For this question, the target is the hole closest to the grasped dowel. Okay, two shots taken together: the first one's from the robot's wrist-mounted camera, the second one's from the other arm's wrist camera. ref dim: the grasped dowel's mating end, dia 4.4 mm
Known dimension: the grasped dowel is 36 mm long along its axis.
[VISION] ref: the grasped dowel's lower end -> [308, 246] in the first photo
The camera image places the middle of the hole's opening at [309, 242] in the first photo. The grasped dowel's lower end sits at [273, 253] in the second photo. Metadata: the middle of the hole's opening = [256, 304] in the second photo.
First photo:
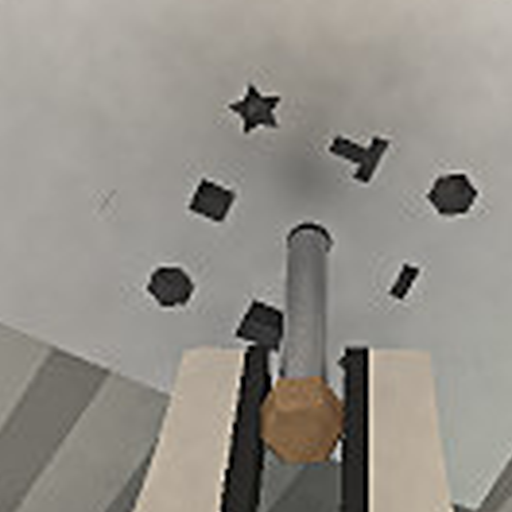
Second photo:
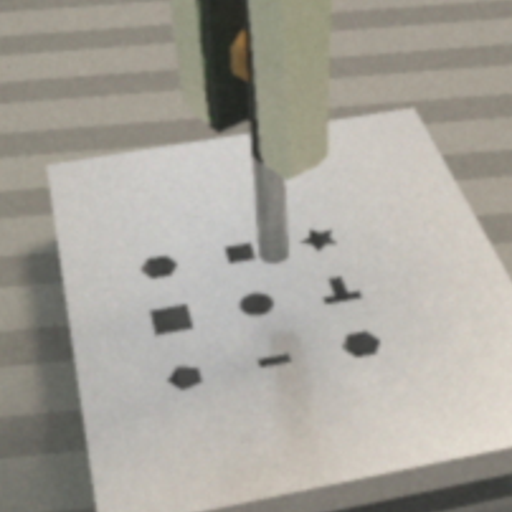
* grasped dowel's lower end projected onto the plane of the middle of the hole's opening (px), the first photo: [310, 215]
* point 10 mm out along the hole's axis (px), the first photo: [306, 283]
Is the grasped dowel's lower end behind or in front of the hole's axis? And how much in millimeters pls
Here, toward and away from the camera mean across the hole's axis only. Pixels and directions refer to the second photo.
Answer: behind, 1.9 mm
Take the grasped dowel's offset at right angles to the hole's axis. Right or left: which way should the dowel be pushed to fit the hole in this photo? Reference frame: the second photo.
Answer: It should be pushed to the left.
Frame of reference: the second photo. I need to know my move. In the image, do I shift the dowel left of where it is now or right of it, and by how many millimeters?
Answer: Left of it, 3.0 mm
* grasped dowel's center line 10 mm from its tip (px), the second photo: [270, 199]
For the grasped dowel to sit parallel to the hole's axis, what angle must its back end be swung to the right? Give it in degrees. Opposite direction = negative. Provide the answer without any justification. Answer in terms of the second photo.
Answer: 0
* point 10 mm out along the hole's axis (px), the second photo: [252, 251]
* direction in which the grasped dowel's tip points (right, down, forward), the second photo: [0.02, 0.76, 0.65]
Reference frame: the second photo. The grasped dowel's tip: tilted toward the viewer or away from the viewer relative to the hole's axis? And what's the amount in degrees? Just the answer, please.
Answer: away, 1°
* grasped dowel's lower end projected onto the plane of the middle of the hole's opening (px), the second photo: [276, 294]
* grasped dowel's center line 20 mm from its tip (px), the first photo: [304, 342]
